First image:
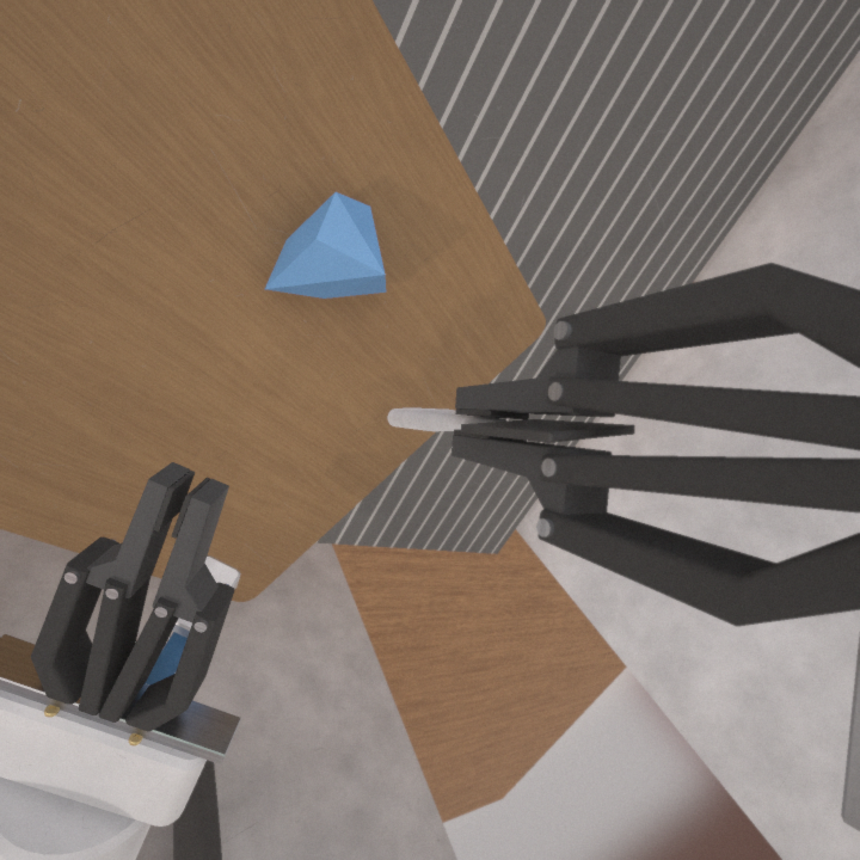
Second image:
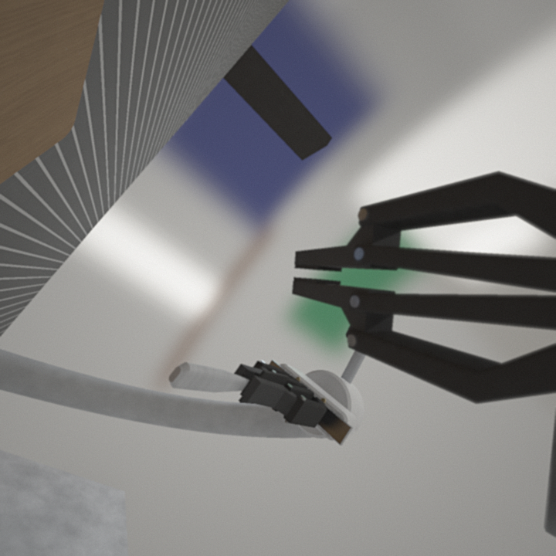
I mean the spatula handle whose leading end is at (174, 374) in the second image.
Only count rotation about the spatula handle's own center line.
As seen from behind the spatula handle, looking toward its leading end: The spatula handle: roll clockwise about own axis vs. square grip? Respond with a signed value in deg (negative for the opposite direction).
-7
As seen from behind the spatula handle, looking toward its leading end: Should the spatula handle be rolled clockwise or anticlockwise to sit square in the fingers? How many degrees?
clockwise, 7°
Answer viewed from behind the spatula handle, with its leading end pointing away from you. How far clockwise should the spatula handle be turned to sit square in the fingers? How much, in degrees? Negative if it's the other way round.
7
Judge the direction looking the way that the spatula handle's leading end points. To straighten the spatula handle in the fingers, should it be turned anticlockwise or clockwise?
clockwise
